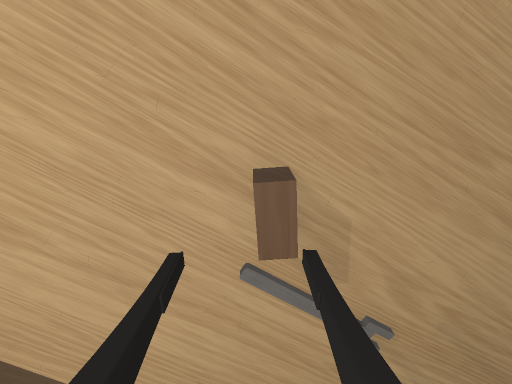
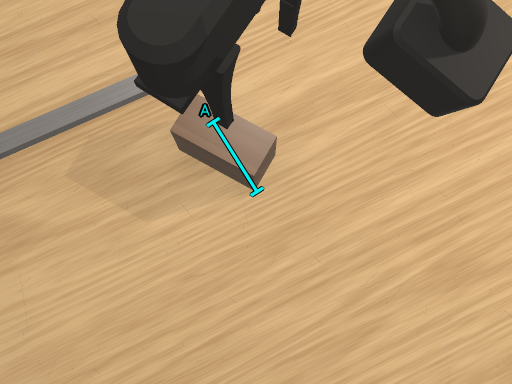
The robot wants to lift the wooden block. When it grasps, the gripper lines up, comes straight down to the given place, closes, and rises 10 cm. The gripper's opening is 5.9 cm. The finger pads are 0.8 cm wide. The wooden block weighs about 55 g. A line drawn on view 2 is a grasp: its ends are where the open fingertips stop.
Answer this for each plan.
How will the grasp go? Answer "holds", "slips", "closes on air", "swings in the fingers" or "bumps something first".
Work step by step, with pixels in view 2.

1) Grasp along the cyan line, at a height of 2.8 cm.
Open fingertips: (213, 122) and (257, 191)
Way in: a finger hits the wooden block at (206, 116).
Answer: bumps something first
